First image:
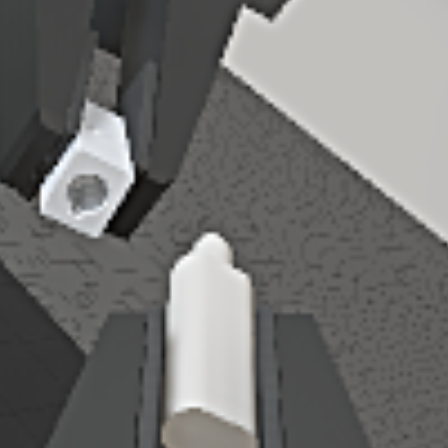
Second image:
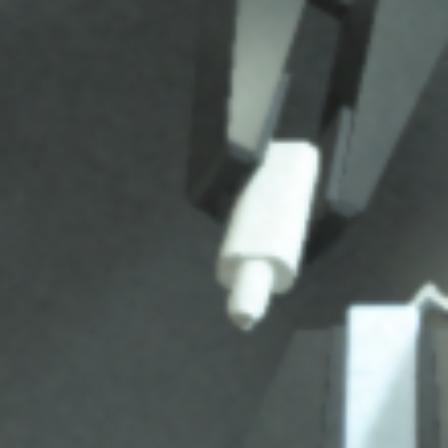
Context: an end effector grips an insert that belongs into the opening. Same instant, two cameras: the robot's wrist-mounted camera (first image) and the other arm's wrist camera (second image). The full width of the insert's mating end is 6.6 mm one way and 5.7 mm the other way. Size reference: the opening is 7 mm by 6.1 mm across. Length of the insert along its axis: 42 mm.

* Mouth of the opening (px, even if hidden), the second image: [382, 331]
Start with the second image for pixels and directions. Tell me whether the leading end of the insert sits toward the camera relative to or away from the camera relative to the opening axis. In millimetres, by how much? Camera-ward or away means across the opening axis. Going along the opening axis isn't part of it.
Toward, 0.1 mm
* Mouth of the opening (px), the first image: [87, 194]
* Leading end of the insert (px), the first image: [211, 242]
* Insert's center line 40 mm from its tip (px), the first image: [209, 429]
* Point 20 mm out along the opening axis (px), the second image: [384, 230]
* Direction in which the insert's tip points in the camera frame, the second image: [-0.04, 0.50, -0.87]
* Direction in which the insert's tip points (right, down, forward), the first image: [-0.02, -0.41, 0.91]
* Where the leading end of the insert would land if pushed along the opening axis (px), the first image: [211, 240]
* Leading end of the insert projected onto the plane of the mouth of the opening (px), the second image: [242, 323]
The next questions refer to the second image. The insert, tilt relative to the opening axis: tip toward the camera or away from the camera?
Toward
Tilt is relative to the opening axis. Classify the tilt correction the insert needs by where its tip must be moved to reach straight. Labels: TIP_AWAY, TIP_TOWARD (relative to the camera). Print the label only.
TIP_AWAY
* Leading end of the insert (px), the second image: [242, 318]
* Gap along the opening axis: 0.8 mm
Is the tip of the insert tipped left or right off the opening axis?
Left
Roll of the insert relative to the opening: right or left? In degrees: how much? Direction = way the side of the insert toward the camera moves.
Left, 1 deg
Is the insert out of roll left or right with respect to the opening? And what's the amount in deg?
Left, 1 deg
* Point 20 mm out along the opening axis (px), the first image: [93, 256]
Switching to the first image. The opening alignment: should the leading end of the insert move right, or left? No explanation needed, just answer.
Left
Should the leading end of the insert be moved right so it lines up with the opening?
No
